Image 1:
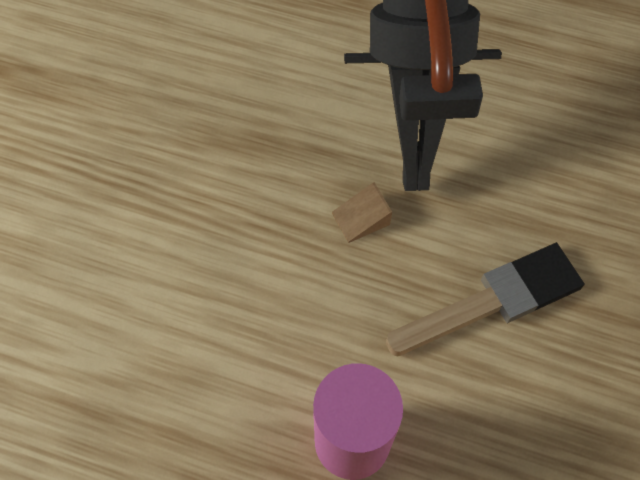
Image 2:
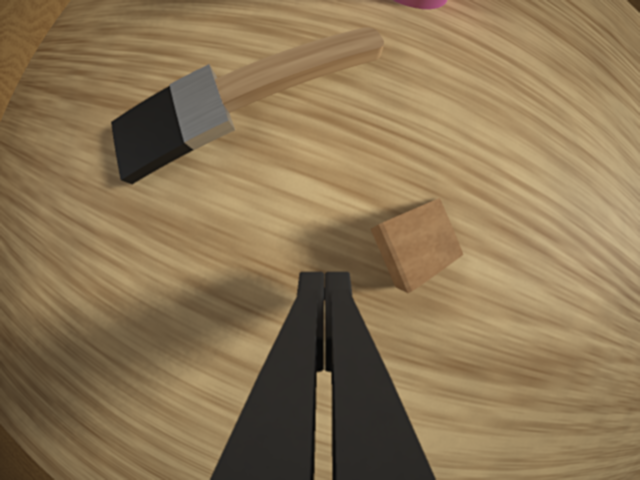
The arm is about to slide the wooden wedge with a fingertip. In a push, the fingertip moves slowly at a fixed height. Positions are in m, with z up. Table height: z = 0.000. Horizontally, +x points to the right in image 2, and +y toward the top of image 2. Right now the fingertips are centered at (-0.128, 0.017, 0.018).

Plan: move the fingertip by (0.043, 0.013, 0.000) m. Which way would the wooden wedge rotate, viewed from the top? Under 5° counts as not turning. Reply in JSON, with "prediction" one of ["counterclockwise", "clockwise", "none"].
{"prediction": "counterclockwise"}
